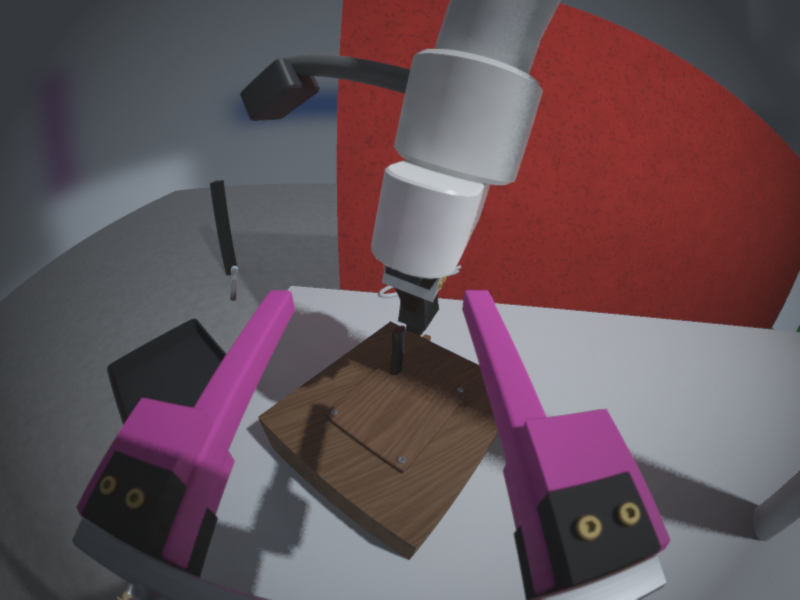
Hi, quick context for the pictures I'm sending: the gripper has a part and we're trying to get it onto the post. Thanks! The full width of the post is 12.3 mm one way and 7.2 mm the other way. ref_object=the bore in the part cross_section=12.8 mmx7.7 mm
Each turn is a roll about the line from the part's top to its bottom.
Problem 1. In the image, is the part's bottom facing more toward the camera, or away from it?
away
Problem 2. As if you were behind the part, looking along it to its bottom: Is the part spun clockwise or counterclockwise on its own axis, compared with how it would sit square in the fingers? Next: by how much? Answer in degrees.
clockwise, 8 deg
